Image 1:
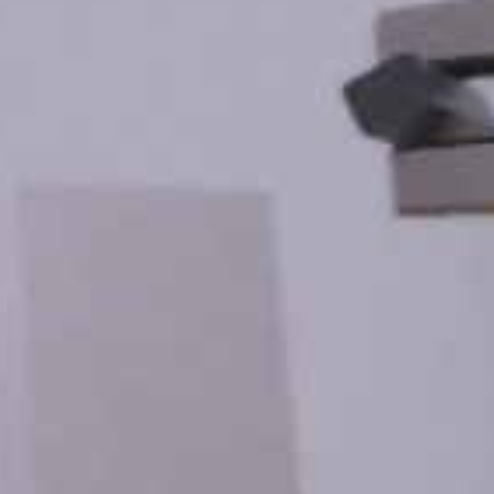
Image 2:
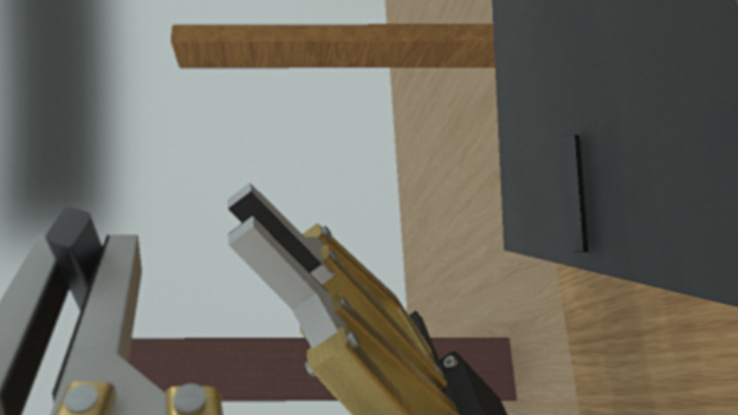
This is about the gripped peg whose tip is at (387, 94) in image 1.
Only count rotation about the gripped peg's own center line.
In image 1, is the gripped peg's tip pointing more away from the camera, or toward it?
toward

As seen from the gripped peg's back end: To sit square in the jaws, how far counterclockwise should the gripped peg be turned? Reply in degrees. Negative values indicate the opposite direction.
20

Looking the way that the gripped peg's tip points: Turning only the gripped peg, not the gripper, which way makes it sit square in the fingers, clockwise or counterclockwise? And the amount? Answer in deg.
20° counterclockwise

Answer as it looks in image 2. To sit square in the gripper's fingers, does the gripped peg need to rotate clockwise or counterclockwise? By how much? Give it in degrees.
20° counterclockwise

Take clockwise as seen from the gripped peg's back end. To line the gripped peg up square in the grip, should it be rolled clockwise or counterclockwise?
counterclockwise
